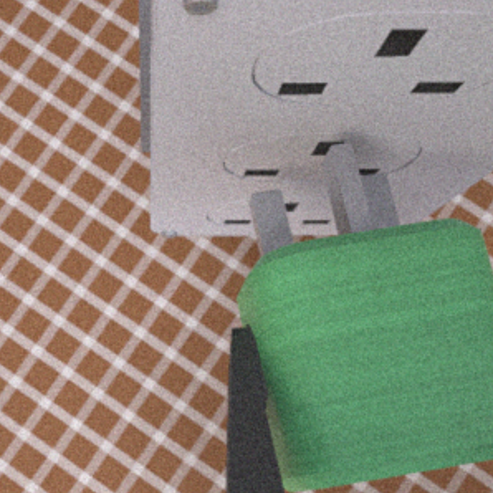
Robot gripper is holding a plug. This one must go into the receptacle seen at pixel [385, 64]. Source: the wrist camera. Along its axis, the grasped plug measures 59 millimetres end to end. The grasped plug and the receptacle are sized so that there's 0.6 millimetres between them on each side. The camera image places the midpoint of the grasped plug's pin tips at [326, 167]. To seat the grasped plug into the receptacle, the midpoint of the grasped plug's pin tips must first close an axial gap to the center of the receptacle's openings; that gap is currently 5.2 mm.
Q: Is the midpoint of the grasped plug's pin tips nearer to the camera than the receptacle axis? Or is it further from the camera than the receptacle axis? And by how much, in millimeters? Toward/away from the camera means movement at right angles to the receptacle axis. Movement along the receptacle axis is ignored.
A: Further, 35.7 mm
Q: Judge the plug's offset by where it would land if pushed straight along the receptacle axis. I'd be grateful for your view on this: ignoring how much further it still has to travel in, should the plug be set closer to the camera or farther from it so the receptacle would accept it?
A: closer
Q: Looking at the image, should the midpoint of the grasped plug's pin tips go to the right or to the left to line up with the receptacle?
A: Right
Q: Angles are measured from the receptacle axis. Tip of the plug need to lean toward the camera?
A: Yes
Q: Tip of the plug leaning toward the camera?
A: No
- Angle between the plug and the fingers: 44°
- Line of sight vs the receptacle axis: 68°
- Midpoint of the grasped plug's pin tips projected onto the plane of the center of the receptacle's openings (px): [325, 142]
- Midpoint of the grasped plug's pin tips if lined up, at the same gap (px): [387, 97]
